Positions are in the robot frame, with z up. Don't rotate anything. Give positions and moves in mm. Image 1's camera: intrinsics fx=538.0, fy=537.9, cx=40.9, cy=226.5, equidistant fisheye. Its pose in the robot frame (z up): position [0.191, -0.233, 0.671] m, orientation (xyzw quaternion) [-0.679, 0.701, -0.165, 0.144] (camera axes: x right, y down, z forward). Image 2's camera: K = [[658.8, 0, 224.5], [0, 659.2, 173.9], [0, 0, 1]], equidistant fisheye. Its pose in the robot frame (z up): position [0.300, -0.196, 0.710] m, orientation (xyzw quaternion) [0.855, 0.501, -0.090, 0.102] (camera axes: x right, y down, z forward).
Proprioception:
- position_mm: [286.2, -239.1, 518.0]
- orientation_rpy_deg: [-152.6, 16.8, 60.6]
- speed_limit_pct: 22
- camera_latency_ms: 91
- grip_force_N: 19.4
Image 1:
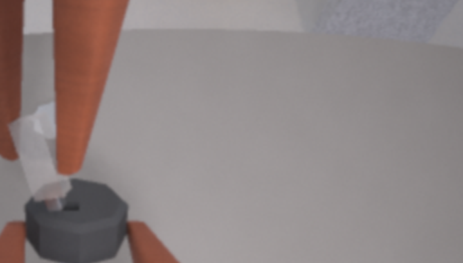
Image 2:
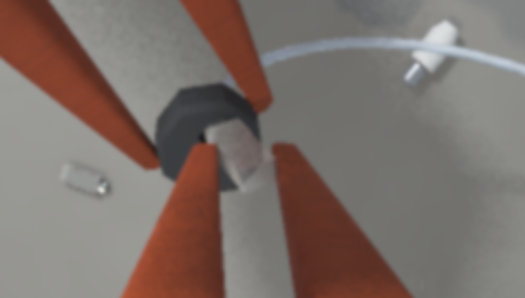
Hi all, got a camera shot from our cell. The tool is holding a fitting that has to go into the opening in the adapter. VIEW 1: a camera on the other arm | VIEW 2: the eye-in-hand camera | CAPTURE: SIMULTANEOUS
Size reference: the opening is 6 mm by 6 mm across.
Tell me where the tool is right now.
[286.2, -239.1, 518.0]
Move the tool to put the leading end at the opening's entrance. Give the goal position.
[288.0, -243.7, 515.6]
